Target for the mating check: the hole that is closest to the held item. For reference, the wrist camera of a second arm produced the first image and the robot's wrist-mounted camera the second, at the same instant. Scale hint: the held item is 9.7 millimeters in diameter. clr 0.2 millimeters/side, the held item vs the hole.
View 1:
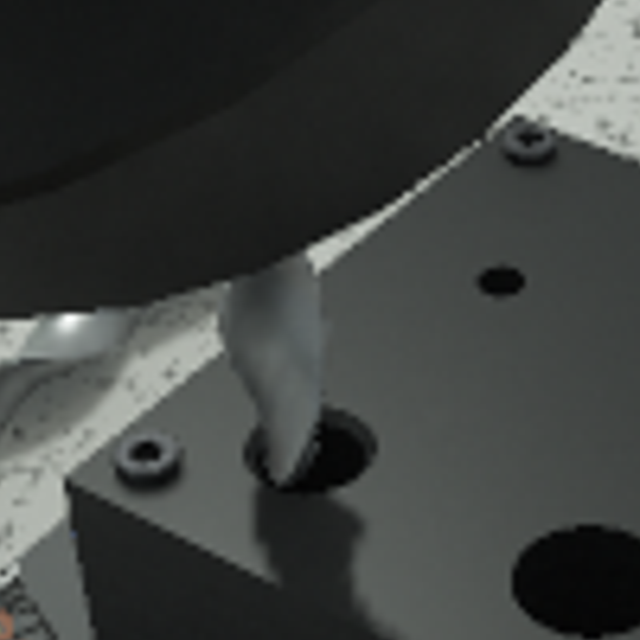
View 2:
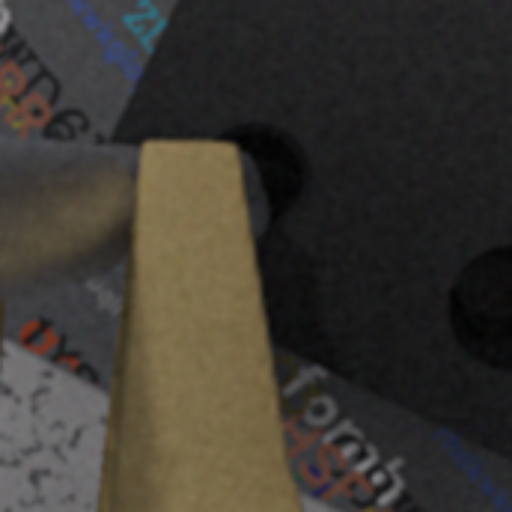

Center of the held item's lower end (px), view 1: x=291, y=454
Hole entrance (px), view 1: x=310, y=449
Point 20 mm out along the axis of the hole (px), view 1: x=294, y=279
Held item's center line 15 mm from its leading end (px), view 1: x=271, y=315
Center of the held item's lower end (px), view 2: x=242, y=196
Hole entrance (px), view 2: x=256, y=178
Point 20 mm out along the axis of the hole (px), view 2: x=230, y=206
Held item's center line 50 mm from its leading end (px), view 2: x=109, y=209
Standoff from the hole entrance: 0.9 mm
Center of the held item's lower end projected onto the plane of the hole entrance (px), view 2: x=243, y=195
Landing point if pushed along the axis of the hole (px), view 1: x=292, y=461
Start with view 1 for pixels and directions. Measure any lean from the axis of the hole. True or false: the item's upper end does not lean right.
true
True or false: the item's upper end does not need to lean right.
false
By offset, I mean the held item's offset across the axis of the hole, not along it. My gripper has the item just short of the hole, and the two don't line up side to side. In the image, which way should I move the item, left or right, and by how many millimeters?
Right, 1.8 mm
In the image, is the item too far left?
Yes
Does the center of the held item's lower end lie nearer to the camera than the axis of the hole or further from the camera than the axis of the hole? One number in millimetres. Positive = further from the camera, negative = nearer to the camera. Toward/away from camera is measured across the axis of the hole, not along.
-1.4
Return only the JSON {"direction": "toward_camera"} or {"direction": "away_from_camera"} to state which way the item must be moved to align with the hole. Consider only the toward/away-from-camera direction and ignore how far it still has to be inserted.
{"direction": "away_from_camera"}
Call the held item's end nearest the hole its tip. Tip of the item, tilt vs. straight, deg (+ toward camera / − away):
8°
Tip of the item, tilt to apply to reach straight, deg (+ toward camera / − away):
-8°
